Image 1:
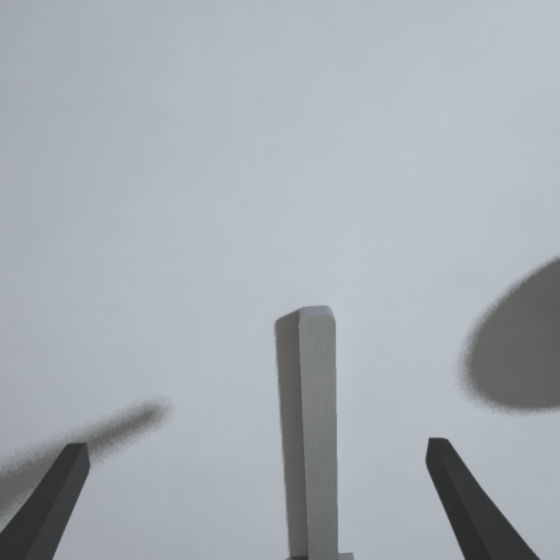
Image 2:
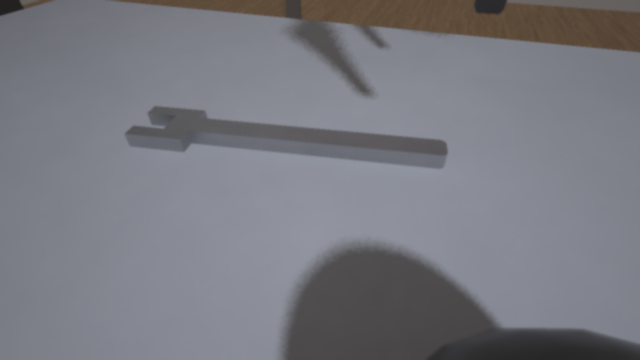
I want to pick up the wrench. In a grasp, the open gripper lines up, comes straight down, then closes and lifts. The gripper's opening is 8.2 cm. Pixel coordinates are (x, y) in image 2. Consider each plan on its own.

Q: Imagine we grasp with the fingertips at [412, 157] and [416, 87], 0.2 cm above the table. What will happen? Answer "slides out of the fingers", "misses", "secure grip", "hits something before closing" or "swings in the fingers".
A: hits something before closing

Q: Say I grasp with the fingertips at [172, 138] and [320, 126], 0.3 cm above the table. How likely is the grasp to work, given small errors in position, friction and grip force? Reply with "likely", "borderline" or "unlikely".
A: unlikely

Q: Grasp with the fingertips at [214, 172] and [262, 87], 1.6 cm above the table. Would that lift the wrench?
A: No.
